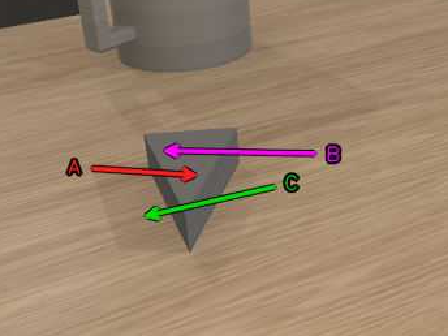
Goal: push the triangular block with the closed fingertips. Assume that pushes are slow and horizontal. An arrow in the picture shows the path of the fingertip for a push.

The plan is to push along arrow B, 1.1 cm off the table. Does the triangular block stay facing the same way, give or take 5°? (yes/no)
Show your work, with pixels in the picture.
The push goes from (314, 153) to (166, 150).
In the picture, it goes mostly left.
The center of mass is at (190, 172). Projected to the push's height, it's at (190, 167).
The push's line passes above the center of mass.
Pushing left, above the center of mass, turns it counterclockwise.
Answer: no
